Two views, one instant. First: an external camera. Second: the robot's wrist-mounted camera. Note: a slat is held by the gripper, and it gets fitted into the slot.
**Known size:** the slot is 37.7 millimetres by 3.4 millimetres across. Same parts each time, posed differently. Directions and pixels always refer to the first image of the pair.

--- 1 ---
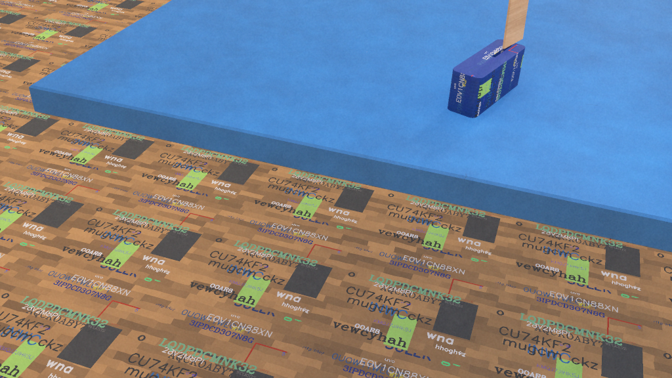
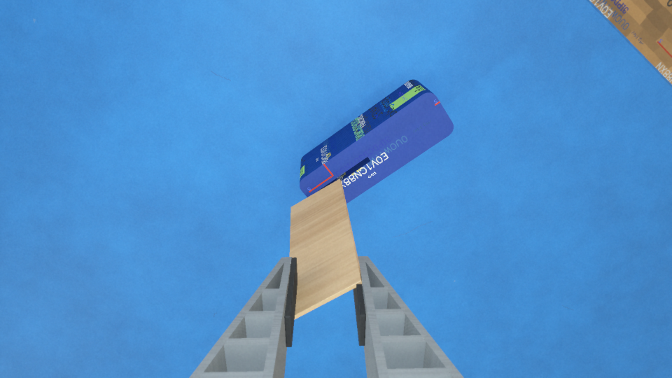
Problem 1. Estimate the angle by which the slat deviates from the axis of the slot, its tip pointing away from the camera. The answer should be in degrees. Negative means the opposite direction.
-1
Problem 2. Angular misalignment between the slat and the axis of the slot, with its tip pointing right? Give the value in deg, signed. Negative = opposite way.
2
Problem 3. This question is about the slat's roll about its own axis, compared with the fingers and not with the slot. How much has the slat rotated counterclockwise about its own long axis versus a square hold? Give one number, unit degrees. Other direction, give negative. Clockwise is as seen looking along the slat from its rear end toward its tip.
31
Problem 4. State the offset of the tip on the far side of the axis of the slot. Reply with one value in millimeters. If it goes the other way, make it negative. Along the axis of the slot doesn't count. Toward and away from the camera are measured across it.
19
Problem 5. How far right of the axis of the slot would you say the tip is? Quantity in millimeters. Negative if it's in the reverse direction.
9
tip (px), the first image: x=512, y=43

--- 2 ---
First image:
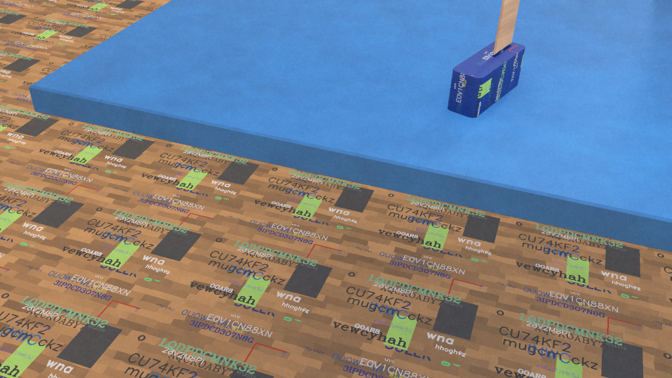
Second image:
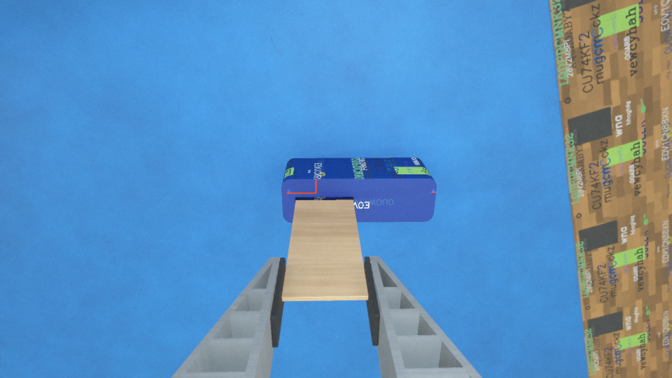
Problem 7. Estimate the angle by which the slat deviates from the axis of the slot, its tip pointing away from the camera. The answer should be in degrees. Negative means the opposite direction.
0
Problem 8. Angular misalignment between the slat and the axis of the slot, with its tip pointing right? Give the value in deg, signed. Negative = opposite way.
0
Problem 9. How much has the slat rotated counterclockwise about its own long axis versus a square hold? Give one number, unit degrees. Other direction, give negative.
0
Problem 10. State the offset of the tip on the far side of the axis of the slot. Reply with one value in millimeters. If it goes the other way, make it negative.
0
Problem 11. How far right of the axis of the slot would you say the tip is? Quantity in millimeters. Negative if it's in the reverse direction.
0
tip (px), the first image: x=502, y=47

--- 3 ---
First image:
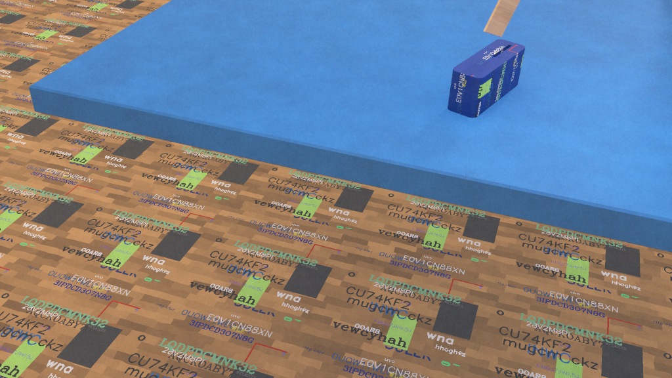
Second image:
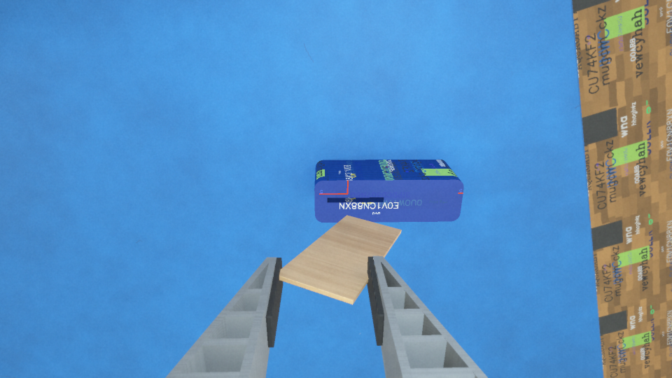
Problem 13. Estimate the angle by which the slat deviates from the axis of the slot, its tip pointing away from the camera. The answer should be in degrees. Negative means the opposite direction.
-17
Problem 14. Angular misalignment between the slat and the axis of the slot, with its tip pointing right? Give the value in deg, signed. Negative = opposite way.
-17
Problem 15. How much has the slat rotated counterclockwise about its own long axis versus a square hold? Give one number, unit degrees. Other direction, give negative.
-9
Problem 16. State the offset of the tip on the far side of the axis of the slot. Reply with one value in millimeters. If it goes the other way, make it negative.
-6
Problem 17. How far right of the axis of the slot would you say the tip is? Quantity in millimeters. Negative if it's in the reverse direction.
-12
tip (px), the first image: x=492, y=34

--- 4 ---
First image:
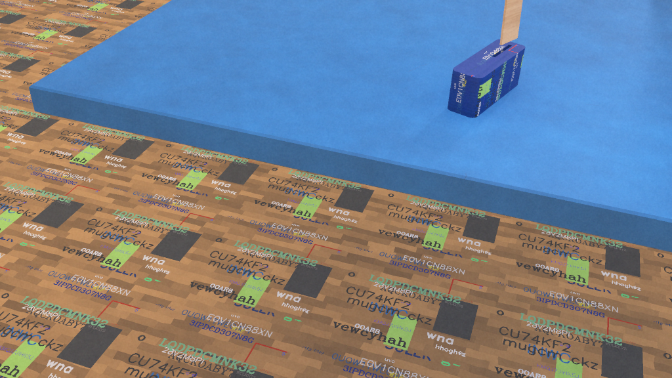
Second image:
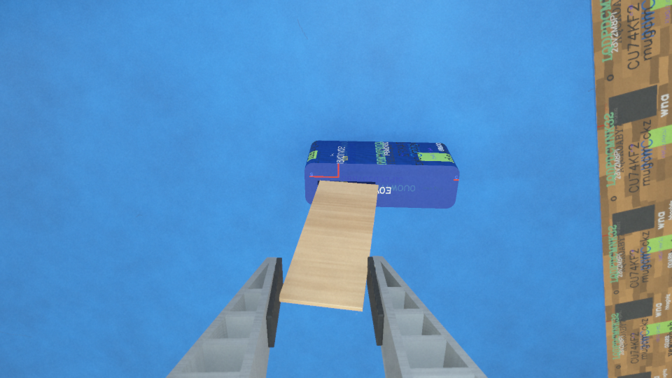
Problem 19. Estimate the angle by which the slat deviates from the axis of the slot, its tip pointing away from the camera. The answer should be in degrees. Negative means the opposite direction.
-8
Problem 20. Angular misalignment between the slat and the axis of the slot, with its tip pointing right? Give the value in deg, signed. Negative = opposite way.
3
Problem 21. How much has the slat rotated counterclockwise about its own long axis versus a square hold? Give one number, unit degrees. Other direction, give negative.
1
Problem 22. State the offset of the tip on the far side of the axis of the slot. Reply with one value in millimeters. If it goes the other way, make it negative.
-4
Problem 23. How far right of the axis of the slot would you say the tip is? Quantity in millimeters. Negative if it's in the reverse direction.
5
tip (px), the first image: x=508, y=41

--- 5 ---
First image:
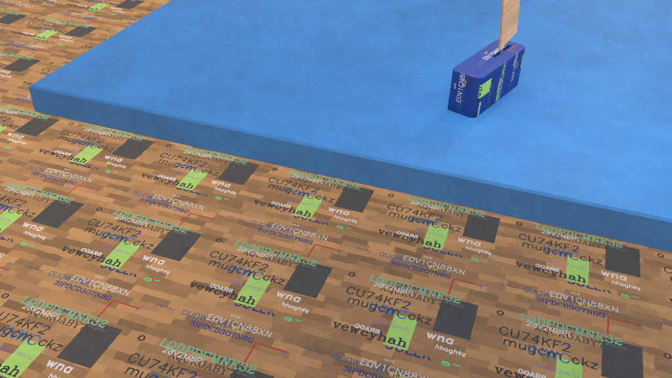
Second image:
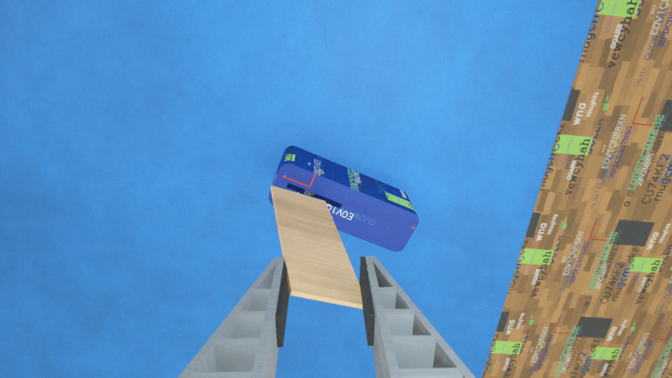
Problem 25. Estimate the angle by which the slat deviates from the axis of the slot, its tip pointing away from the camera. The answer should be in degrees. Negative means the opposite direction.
11
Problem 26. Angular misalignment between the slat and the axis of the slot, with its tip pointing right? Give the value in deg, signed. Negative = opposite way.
5
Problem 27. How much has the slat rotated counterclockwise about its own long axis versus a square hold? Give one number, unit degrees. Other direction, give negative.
-24
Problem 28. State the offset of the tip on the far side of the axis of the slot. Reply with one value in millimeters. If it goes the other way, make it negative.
10
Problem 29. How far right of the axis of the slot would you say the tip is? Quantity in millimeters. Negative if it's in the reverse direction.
4
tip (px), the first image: x=507, y=40
